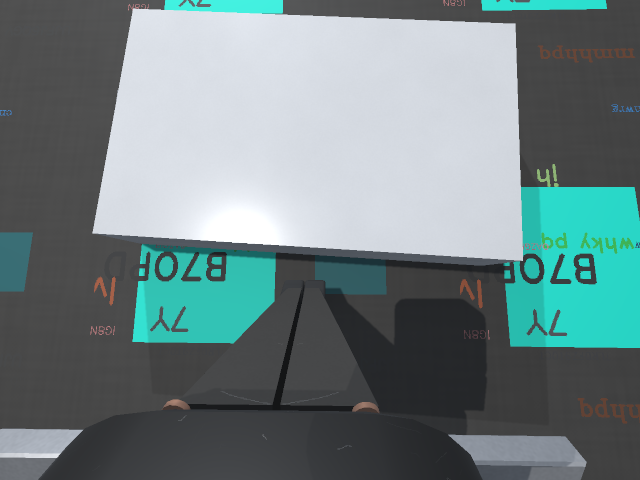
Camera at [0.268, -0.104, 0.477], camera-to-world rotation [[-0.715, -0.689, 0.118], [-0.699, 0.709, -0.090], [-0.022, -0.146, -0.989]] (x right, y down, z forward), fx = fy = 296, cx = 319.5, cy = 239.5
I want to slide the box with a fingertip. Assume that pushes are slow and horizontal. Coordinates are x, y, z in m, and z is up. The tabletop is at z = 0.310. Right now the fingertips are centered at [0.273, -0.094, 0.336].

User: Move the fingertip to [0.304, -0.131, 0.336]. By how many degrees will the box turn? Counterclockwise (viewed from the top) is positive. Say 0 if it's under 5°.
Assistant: 0

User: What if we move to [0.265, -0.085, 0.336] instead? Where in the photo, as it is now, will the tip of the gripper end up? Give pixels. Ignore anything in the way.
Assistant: [302, 317]
